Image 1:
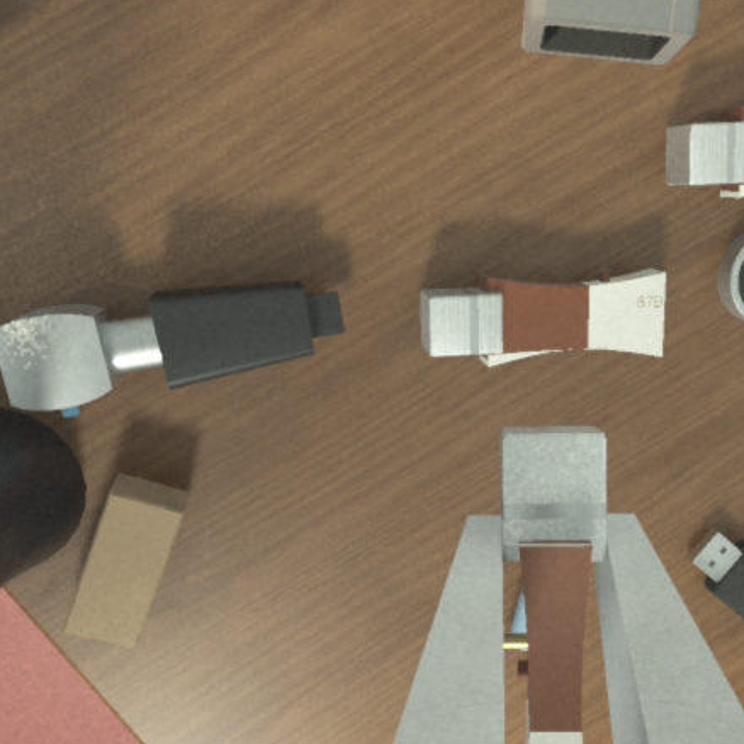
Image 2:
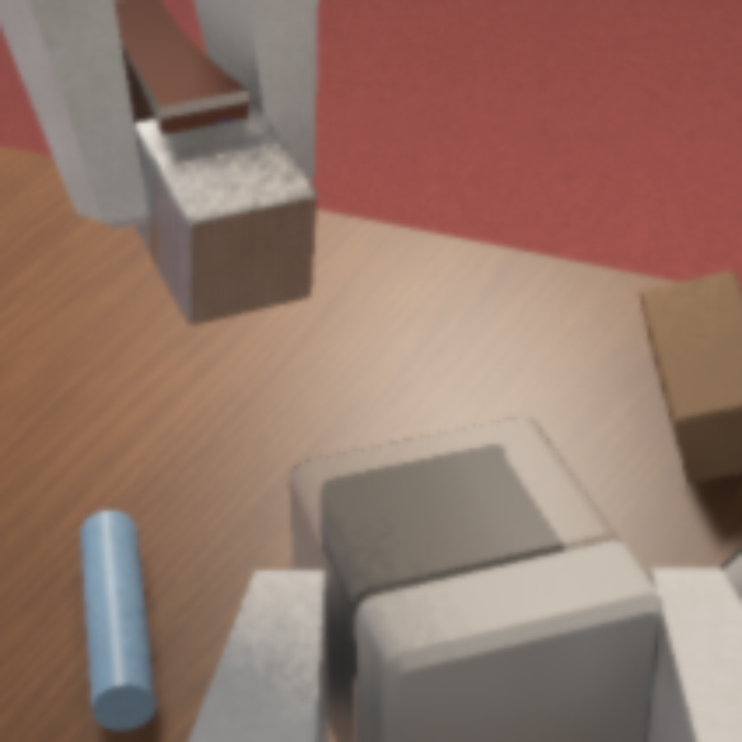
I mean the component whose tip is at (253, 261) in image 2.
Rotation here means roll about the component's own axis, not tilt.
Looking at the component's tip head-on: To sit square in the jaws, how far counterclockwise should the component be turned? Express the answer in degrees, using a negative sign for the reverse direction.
1
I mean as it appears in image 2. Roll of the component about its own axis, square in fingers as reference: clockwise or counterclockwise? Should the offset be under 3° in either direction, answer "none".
none
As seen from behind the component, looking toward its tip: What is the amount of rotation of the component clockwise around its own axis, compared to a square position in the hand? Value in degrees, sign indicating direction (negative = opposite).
-1
